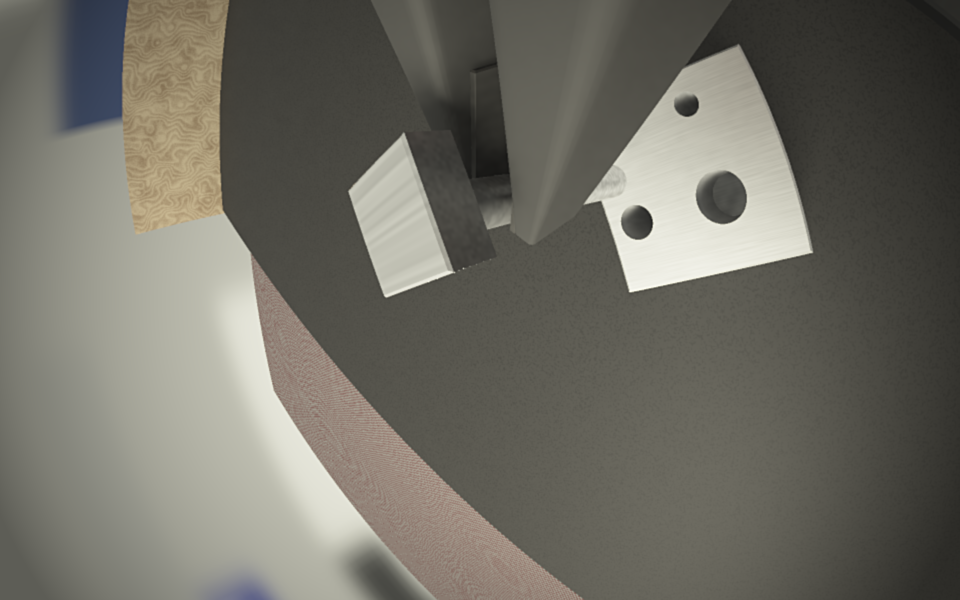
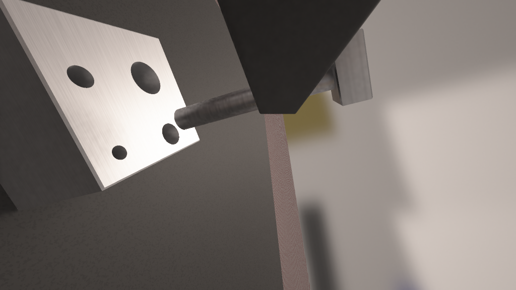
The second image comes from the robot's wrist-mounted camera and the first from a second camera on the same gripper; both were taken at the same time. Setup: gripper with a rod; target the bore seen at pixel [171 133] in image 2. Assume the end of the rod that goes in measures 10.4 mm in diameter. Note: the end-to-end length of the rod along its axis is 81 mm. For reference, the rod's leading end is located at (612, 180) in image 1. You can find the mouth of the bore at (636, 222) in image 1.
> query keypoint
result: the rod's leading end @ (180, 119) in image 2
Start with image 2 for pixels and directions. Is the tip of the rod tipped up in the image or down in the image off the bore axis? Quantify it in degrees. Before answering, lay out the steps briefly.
Tip at (180, 119)
50 mm back along its center line: (279, 90)
If it were straight, that would be at (277, 85)
The difference has a component of 5.8 px down in the image
At about 2.52 px/mm, that's 5.8 / 2.52 = 2.3 mm
Its rear end leans asin(2.3 / 50) = 3° that way, so its tip points up in the image
Final answer: 3° up

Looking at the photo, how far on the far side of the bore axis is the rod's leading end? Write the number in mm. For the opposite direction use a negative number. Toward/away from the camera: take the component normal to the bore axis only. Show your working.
Image 2: tip at (180, 119), bore at (171, 133)
Image 1: tip at (612, 180), bore at (636, 222)
Let g be the gap along the axis, d the offset away from image 2's camera, and s the offset downward in image 2
s ≈ -5.4 mm
In image 2 it looks 6.6 mm out along the axis: 0.74 g + 0.67 d + 0.02 s = 6.6
In image 1 it looks -14.7 mm across the axis (down is positive): 1.0 d + 0.03 s = -14.7
Solving: g = 22.2 mm, d = -14.5 mm
Final answer: -14.5

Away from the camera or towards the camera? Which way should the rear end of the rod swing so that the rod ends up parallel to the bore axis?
towards

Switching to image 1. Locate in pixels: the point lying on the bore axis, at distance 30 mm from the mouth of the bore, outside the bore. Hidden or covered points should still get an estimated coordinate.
(603, 232)

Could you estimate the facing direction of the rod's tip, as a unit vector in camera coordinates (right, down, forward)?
[0.70, -0.31, 0.64]

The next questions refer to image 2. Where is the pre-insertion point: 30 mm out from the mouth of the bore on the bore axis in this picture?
(212, 120)

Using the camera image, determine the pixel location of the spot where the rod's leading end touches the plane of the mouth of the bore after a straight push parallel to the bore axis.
(148, 131)

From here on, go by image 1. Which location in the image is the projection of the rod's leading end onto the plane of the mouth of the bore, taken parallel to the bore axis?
(636, 180)

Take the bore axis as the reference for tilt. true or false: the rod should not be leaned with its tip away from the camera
false

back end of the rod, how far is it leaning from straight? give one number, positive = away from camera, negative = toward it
+2°

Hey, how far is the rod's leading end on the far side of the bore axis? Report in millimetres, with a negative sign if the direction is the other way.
-2.8
